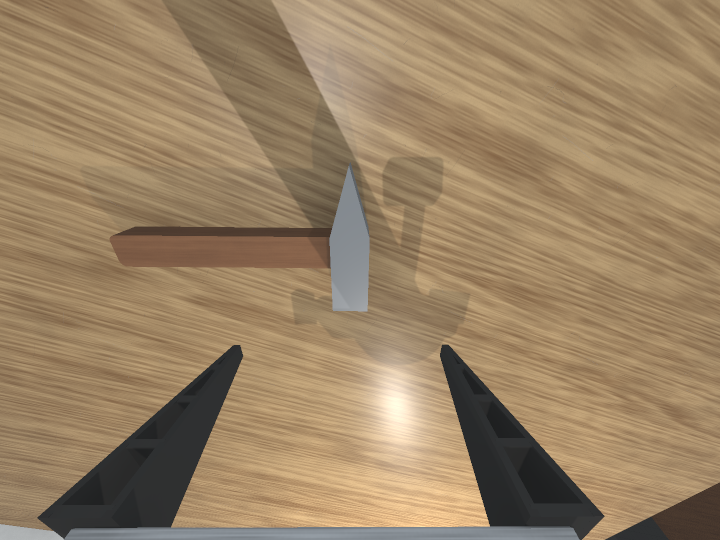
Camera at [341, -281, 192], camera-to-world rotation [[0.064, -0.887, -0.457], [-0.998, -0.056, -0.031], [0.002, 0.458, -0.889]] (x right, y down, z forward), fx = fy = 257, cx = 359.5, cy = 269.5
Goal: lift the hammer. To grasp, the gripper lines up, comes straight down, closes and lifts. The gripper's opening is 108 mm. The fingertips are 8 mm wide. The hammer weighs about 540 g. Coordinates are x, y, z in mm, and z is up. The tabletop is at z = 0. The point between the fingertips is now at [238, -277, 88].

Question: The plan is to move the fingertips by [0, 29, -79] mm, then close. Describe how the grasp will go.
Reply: It swings in the fingers, since they grip too far from its center of mass.
